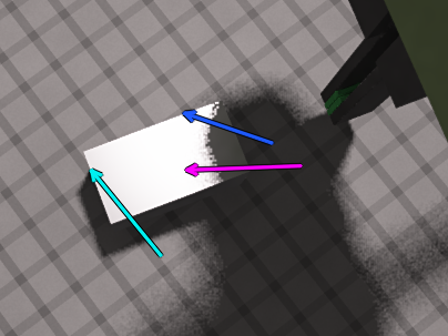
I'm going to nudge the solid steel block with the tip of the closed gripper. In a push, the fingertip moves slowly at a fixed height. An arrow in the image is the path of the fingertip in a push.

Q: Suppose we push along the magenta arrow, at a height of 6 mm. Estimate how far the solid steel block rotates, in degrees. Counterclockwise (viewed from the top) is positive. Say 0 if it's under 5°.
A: 0
